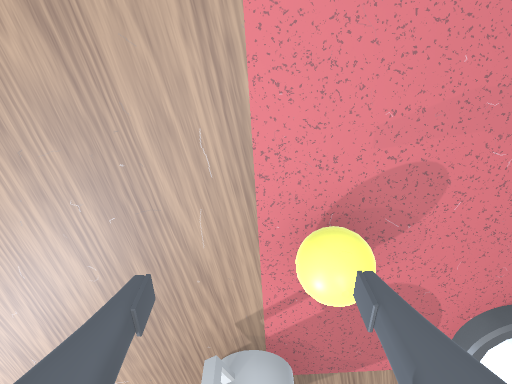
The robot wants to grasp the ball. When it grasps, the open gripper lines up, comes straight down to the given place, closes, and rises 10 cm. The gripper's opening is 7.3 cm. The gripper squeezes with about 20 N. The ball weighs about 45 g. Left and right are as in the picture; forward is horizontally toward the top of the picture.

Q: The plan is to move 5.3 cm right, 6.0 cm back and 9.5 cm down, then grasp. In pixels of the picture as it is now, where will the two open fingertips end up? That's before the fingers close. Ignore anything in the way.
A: (275, 256) and (374, 254)

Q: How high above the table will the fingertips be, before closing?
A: 0.9 cm

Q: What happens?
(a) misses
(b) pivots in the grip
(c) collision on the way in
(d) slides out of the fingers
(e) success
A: e

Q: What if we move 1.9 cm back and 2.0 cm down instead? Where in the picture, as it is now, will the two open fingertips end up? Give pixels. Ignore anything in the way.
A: (172, 287) and (335, 284)

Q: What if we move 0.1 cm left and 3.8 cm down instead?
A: (174, 229) and (328, 226)

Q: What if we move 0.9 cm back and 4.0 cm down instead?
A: (179, 241) and (327, 239)

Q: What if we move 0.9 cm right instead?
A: (179, 285) and (380, 282)

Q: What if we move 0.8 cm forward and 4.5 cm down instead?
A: (177, 208) and (328, 205)

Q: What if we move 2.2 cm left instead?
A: (92, 286) and (294, 283)

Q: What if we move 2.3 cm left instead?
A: (90, 286) and (292, 283)
